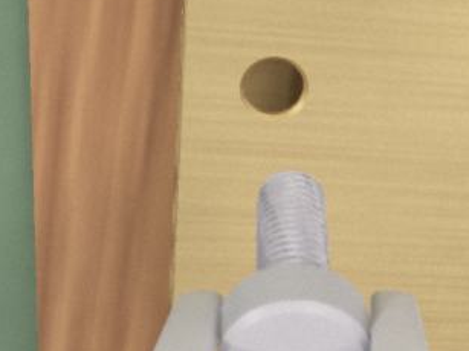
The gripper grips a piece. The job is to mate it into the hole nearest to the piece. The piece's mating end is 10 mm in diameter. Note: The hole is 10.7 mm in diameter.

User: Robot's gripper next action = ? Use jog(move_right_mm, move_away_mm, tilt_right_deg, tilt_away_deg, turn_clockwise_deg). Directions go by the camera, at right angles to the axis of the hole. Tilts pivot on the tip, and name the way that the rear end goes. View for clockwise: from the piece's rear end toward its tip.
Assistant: jog(0.1, 3.3, 4, -5, 0)
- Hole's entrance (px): (274, 89)
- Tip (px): (290, 197)
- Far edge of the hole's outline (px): (278, 116)
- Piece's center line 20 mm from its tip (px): (293, 283)
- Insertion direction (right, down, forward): [-0.13, -0.57, 0.81]
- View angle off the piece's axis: 35°
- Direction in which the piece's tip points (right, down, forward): [-0.06, -0.65, 0.76]
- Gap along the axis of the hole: 45 mm
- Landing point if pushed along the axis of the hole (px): (271, 72)
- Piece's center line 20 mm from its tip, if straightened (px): (302, 271)
